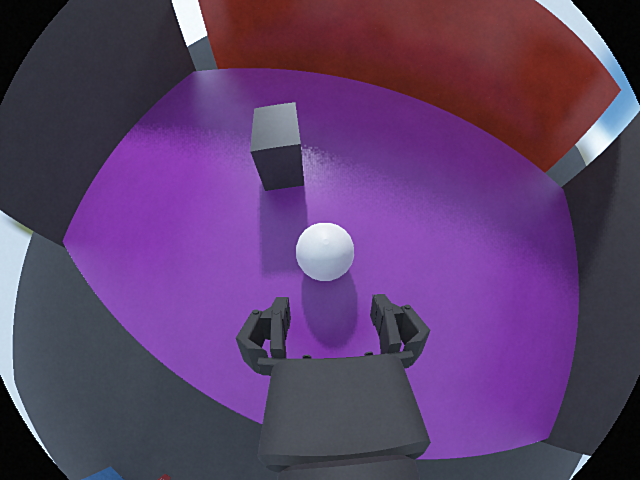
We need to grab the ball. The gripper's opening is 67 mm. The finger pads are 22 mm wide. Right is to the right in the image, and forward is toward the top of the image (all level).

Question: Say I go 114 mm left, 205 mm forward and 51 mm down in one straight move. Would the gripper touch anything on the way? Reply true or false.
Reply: true
